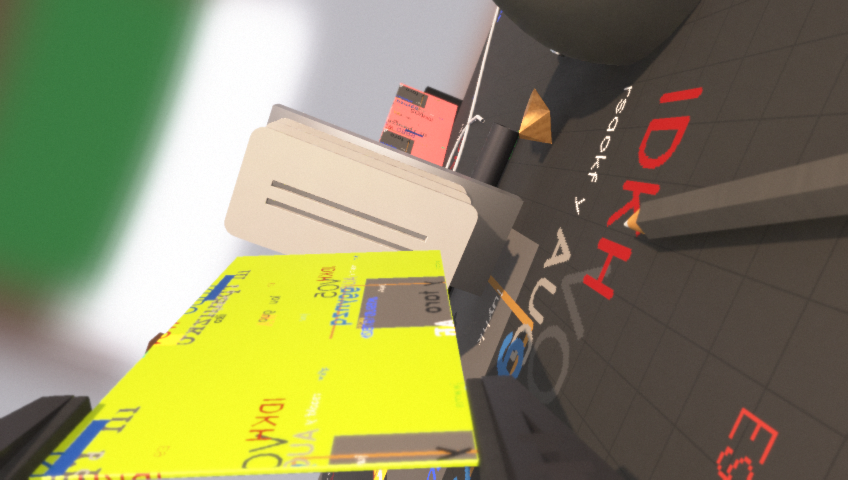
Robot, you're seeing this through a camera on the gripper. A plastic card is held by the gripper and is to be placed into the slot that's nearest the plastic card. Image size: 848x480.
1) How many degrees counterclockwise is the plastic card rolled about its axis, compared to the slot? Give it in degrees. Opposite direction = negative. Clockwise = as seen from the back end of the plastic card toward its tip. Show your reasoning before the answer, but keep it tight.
Across its tip, its midline runs from (243, 257) to (434, 251)
Matched to the slot, that would run from (246, 221) to (428, 286)
So it's rolled about 23° counterclockwise
=> +23

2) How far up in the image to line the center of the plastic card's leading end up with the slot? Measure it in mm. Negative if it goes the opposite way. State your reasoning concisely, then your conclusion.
Tip at (339, 254), slot at (350, 211)
Gap along the axis ≈ 42.3 mm
Pushed straight in, it lands at (352, 215)
Its miss has a component of 4.0 px down in the image
Scale that way ≈ 2.86 px/mm
Offset = 4.0 / 2.86 = 1.4 mm
=> +1.4

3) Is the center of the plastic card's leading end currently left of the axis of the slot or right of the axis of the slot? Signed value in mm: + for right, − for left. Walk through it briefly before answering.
Tip at (339, 254), slot at (350, 211)
Gap along the axis ≈ 42.3 mm
Pushed straight in, it lands at (352, 215)
Its miss has a component of 1.4 px right
Scale that way ≈ 2.96 px/mm
Offset = 1.4 / 2.96 = 0.5 mm
=> +0.5

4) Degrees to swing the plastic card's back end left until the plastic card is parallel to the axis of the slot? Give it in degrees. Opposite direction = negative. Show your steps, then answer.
Tip at (339, 254)
50 mm back along its center line: (307, 338)
If it were straight, that would be at (310, 339)
The difference has a component of 3.5 px left
At about 5.53 px/mm, that's 3.5 / 5.53 = 0.6 mm
Its back end leans asin(0.6 / 50) = 1° that way, so its tip points right
=> -1
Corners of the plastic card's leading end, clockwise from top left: (242, 256), (434, 249), (434, 253), (243, 259)
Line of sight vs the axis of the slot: 15°
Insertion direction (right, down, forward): [-0.04, -0.29, 0.96]
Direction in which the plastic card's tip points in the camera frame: [-0.03, -0.28, 0.96]
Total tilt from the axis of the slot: 1°
